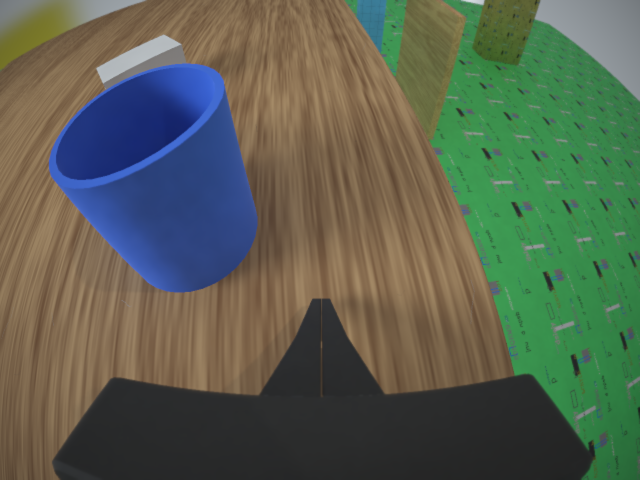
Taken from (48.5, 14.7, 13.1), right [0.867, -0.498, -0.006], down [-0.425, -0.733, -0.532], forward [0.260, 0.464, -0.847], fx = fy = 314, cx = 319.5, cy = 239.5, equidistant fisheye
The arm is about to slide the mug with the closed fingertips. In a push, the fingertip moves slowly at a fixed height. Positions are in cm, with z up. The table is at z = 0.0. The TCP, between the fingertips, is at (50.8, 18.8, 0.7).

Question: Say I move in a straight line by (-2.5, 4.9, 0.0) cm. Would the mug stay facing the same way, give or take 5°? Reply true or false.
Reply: true
